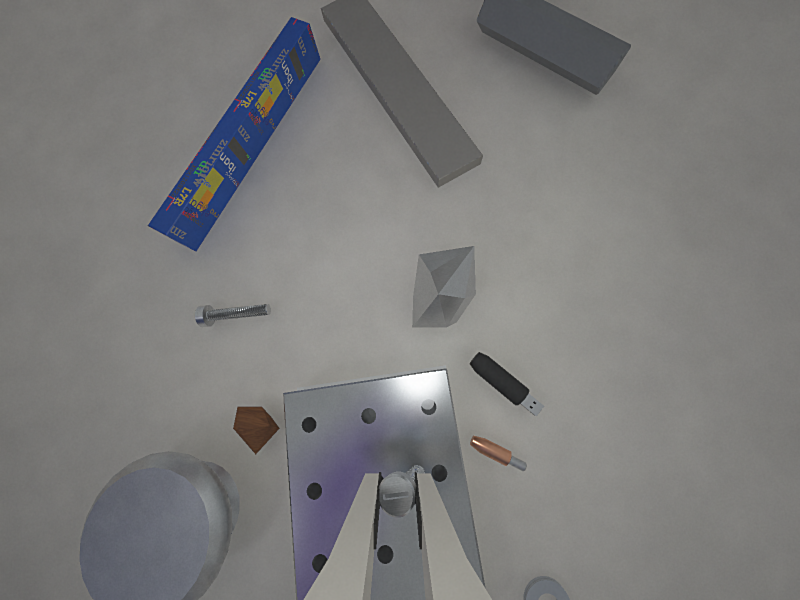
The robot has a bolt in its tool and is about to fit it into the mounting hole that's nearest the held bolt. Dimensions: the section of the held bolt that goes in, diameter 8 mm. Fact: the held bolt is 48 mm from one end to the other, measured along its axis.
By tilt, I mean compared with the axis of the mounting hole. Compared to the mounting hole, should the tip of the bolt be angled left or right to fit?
Left.
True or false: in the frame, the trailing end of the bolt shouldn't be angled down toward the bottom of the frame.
False
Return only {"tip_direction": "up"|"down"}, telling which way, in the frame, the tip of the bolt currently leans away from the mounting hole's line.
{"tip_direction": "down"}
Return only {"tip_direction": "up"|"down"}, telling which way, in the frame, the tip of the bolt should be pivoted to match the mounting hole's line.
{"tip_direction": "up"}
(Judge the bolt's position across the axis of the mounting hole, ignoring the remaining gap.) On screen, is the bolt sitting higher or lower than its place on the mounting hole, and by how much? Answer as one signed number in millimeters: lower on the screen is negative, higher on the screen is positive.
+1 mm
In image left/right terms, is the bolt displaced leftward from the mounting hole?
Yes
